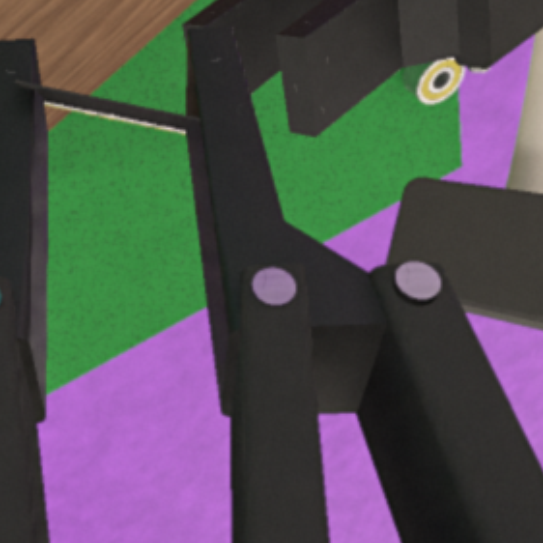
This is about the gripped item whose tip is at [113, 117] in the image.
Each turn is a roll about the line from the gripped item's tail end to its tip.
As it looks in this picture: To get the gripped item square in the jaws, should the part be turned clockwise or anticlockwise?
anticlockwise
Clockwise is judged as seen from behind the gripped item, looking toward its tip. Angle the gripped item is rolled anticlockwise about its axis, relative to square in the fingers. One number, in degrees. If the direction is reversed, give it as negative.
-15.1
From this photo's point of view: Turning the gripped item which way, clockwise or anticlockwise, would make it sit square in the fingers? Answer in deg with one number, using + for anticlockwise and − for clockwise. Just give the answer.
+15.1
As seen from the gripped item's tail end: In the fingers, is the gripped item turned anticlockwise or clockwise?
clockwise
